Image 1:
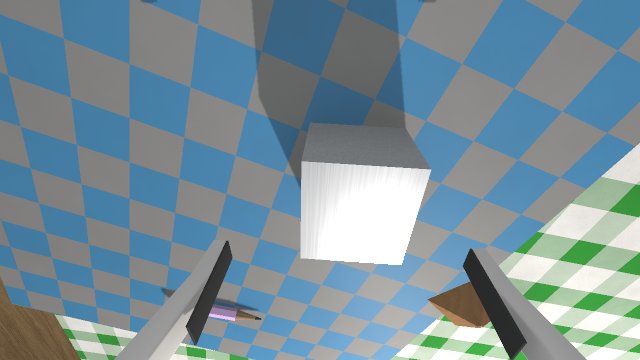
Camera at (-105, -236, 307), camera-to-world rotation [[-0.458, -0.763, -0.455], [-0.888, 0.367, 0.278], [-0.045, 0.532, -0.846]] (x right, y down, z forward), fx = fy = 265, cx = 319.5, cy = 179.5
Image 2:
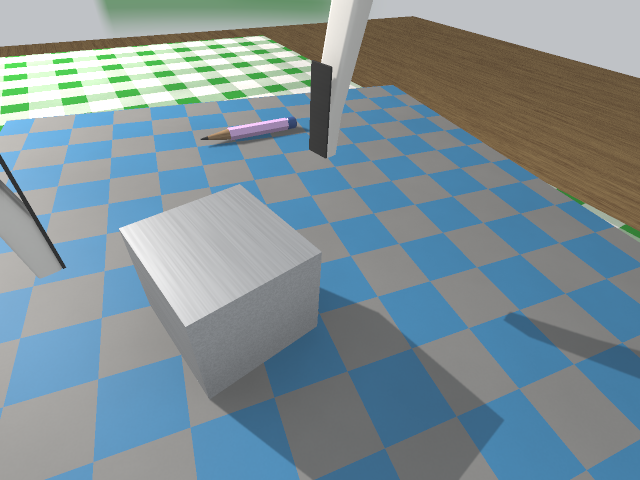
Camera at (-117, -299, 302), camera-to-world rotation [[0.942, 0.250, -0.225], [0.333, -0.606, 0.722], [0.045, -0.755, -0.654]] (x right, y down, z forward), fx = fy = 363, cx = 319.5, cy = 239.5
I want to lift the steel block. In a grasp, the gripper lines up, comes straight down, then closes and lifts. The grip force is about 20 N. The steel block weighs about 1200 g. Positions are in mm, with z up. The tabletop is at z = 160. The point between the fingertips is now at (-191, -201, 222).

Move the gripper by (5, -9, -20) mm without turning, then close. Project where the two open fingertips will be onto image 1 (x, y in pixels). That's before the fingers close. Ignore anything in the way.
(251, 207) and (465, 213)

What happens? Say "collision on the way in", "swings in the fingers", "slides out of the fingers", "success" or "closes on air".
success
